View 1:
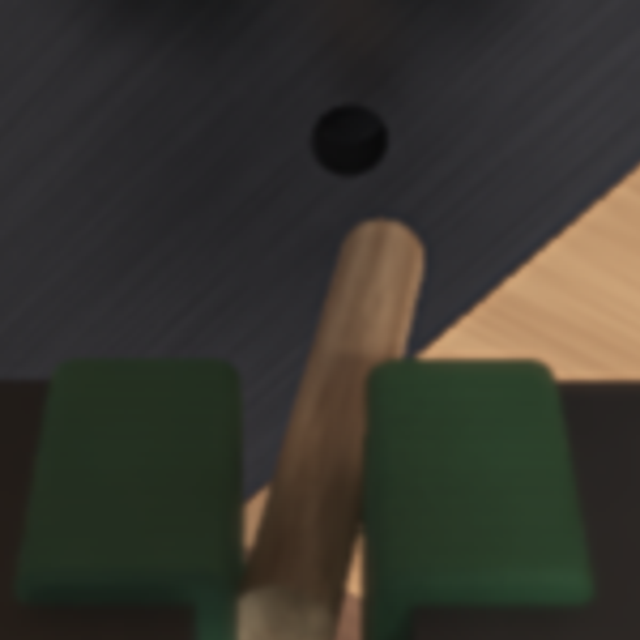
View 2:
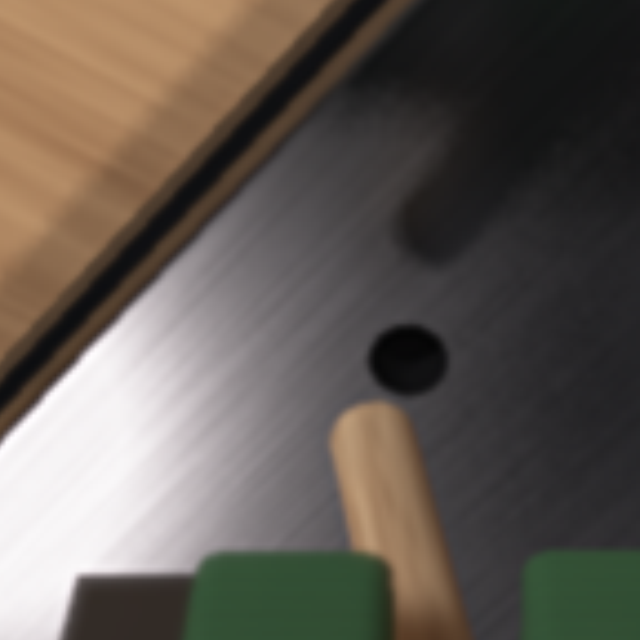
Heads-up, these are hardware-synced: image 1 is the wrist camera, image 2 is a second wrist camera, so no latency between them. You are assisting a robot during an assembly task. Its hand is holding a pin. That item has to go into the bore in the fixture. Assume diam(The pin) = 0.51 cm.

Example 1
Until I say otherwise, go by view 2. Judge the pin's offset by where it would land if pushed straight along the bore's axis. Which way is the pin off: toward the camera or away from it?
Toward the camera, 1.4 mm.
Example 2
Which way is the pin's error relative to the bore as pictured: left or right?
Left
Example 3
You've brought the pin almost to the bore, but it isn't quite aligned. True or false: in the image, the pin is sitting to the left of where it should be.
True
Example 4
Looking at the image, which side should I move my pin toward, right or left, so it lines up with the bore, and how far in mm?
Right, 1.9 mm
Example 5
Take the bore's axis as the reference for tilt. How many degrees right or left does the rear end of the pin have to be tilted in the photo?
9° left.
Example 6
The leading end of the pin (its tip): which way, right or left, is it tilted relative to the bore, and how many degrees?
Left, 9°
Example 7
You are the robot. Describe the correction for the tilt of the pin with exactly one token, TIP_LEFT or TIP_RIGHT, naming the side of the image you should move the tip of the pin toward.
TIP_RIGHT
